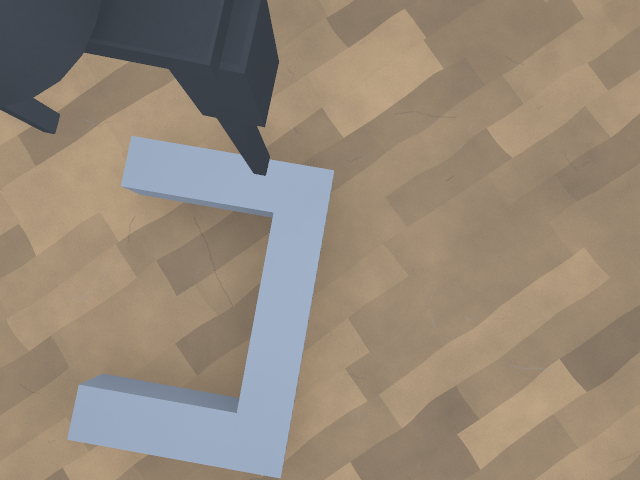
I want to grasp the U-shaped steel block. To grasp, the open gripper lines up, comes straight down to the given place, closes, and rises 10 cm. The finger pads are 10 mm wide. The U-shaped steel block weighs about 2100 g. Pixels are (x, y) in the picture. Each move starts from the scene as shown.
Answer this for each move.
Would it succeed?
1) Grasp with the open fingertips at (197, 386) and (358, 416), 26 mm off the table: No
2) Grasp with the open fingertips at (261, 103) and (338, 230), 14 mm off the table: No
